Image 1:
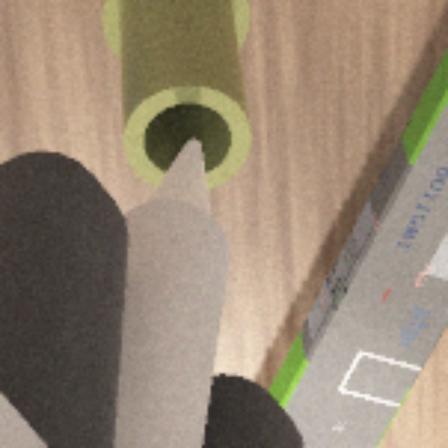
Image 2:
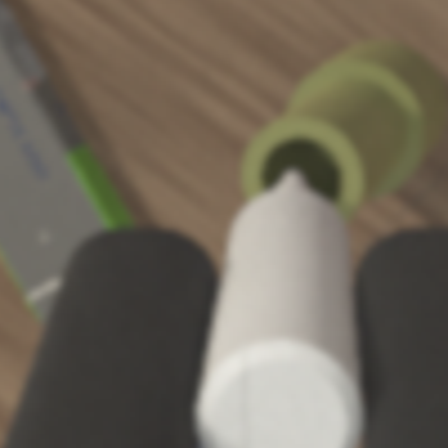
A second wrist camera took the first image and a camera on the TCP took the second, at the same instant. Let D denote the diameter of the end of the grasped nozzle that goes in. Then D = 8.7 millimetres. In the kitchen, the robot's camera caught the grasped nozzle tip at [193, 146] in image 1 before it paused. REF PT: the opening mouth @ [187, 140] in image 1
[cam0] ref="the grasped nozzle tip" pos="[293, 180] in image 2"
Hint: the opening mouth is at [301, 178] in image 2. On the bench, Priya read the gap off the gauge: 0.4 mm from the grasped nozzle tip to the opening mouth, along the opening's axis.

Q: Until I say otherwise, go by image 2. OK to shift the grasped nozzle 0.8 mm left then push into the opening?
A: Not yet. That move goes the wrong way. Swing the grasped nozzle's back end 14.0 degrees left, pivoting on its tip. Move the grasped nozzle 0.8 mm right. Then guide it straight in.
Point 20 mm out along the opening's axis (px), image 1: [198, 256]
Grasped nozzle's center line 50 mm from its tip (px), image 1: [138, 391]
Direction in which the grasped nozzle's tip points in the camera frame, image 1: [0.10, -0.33, 0.94]
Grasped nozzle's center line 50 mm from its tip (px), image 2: [284, 332]
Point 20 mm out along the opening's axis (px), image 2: [250, 225]
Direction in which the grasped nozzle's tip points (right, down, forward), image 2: [0.00, -0.14, 0.99]
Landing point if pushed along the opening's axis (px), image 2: [294, 179]
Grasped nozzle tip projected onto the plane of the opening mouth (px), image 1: [193, 145]
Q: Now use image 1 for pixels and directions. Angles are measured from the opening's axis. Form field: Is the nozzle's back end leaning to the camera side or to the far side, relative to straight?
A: The back end leans 12.0° to the camera side.
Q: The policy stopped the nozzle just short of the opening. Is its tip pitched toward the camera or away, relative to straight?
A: Its tip is pitched away from the camera.
